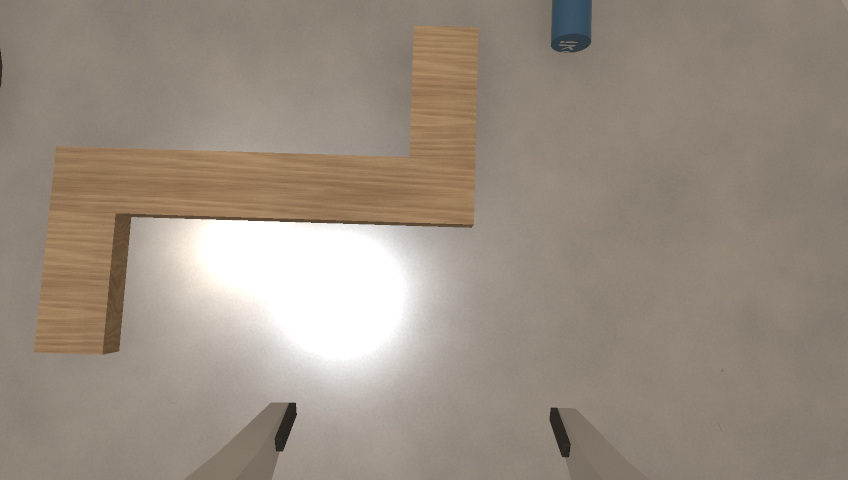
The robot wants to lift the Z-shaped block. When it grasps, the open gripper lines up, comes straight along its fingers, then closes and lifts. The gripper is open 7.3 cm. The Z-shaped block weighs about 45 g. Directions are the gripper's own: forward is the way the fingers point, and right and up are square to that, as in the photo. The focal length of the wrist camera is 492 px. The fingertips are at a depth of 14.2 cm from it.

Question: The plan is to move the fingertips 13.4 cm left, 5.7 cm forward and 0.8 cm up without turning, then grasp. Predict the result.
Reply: It's held firmly, and lifts cleanly.
